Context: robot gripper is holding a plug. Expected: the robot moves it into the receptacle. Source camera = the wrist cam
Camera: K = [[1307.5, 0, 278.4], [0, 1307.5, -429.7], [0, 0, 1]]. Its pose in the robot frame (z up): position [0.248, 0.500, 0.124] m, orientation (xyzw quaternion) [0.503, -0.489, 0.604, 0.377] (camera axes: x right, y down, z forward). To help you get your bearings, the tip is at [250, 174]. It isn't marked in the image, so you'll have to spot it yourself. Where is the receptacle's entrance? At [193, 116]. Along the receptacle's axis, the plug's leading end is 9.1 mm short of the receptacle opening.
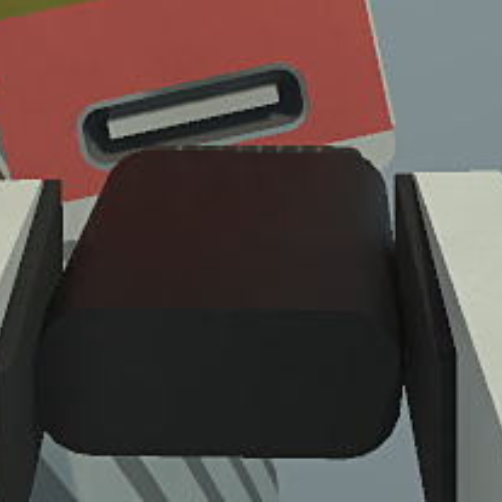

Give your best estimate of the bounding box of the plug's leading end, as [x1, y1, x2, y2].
[135, 144, 365, 204]
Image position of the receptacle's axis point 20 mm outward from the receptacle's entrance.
[184, 216]
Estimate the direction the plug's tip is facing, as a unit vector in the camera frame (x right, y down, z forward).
[0.03, 0.11, 0.99]
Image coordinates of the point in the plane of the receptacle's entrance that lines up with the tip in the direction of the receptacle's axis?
[250, 131]
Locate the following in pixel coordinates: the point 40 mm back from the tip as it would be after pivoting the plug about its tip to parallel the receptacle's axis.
[252, 461]
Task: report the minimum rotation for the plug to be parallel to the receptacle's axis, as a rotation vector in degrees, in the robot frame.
[1, 0, 9]
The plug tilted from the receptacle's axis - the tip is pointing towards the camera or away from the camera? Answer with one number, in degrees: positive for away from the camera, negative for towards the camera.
9
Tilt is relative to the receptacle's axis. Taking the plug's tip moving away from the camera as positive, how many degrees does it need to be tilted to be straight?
-9°
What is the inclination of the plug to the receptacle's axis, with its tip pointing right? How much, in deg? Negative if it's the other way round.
4
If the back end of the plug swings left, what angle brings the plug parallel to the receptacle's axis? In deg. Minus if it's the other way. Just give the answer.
-4
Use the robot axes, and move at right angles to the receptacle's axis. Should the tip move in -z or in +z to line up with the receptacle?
-z
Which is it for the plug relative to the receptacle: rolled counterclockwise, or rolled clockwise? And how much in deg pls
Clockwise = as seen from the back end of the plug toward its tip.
Clockwise, 12°
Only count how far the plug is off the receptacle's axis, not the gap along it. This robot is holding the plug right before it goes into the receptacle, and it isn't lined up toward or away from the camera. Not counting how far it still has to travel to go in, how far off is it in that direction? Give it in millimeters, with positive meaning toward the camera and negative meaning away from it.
-1.5 mm
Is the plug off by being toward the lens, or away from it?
Away from the lens, 1.5 mm.
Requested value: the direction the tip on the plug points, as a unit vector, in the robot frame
[0.13, -0.99, 0.03]
